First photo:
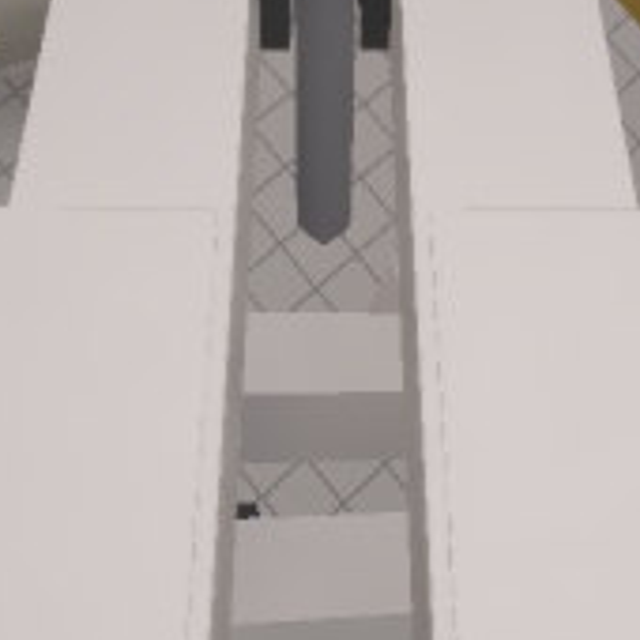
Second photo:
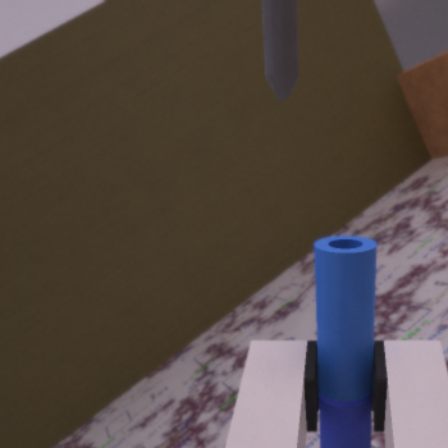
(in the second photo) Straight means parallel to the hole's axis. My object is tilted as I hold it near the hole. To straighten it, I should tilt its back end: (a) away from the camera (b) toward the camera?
b

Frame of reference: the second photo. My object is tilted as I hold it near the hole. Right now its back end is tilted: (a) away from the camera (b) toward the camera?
a

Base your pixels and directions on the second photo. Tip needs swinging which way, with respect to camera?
Away from the camera.

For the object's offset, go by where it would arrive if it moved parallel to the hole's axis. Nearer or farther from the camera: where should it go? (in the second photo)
farther

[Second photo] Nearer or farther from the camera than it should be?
nearer

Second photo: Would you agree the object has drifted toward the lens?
Yes

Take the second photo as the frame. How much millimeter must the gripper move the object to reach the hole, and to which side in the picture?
11 mm to the right

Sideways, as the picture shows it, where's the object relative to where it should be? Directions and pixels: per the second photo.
Too far left

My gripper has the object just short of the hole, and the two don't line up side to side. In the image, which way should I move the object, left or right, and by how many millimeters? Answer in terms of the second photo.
Right, 11 mm
